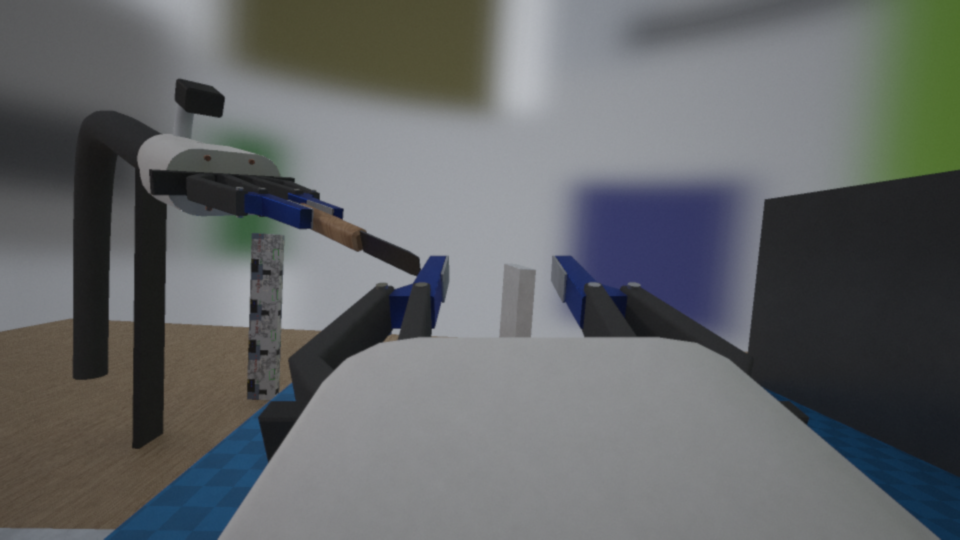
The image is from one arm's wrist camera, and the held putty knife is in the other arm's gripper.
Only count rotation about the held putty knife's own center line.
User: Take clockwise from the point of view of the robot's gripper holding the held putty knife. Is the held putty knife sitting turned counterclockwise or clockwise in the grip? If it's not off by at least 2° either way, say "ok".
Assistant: clockwise

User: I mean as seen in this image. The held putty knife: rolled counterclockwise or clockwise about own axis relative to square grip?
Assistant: counterclockwise

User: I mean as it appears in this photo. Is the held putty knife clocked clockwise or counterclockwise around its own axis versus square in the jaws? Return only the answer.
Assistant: counterclockwise

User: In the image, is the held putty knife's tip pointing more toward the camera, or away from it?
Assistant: toward
